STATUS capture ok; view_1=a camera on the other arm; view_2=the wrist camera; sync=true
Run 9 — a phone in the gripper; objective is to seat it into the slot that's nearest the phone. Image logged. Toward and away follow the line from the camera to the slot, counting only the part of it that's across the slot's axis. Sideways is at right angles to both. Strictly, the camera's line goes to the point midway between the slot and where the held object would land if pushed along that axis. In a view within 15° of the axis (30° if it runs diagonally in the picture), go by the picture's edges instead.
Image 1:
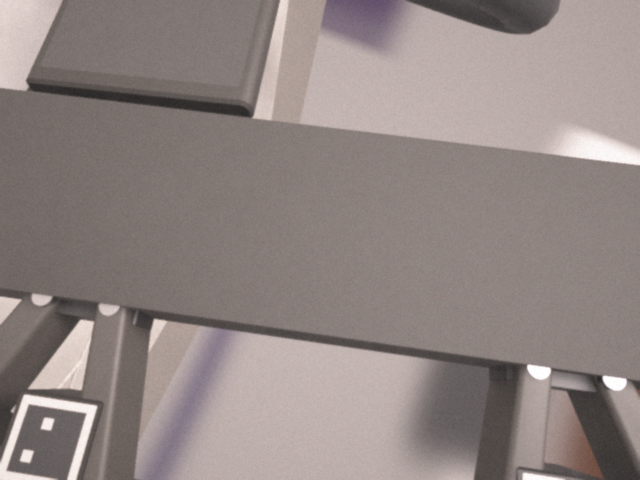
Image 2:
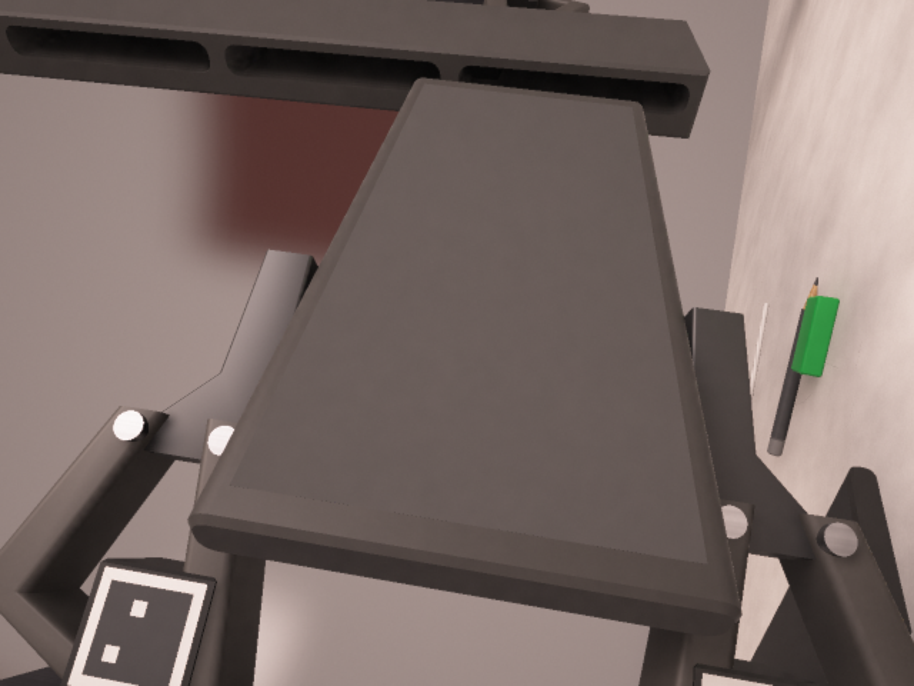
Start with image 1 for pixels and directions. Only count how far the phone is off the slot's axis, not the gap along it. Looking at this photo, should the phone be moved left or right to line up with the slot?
It should be moved left.
